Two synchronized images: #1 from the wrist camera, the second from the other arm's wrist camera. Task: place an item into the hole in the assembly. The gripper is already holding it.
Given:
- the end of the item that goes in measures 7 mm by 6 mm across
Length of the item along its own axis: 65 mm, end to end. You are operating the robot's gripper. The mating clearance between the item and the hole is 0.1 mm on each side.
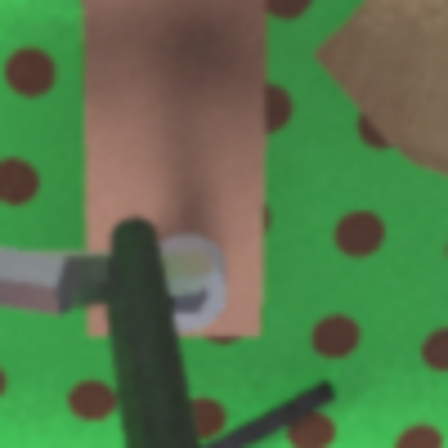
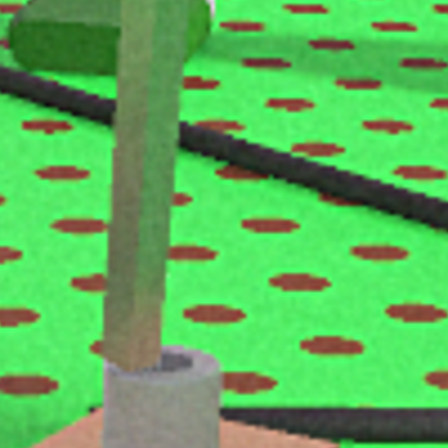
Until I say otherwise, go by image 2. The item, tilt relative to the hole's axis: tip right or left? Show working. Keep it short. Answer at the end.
Tip at (130, 351)
30 mm back along its center line: (147, 118)
If it were straight, that would be at (136, 51)
The difference has a component of 12.5 px right
At about 10.45 px/mm, that's 12.5 / 10.45 = 1.2 mm
Its back end leans asin(1.2 / 30) = 2° that way, so its tip points left
Final answer: Left
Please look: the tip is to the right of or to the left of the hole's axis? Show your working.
Tip at (130, 351), hole at (162, 361)
Gap along the axis ≈ 2.3 mm
Pushed straight in, it lands at (130, 373)
Its miss has a component of 32.1 px left
Scale that way ≈ 9.71 px/mm
Offset = 32.1 / 9.71 = 3.3 mm
Final answer: Left
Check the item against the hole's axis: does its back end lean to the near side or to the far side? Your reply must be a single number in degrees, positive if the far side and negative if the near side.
-26
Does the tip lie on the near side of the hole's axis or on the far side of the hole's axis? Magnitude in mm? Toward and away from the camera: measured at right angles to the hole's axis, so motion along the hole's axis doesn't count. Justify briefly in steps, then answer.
Image 2: tip at (130, 351), hole at (162, 361)
Image 1: tip at (191, 270), hole at (185, 295)
Let g be the gap along the axis, d the offset away from image 2's camera, and s the offset to the right in image 2
s ≈ -3.3 mm
In image 2 it looks 0.9 mm out along the axis: 0.95 g + 0.32 d = 0.9
In image 1 it looks -3.8 mm out along the axis: 0.42 g + 0.77 d + 0.48 s = -3.8
Solving: g = 2.3 mm, d = -4.2 mm
Final answer: Near side, 4.2 mm
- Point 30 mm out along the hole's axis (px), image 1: (177, 390)
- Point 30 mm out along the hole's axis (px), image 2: (170, 67)
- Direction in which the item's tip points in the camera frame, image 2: [-0.08, 0.55, 0.83]
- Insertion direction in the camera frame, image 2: [-0.04, 0.86, 0.51]
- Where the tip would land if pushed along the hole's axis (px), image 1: (192, 264)
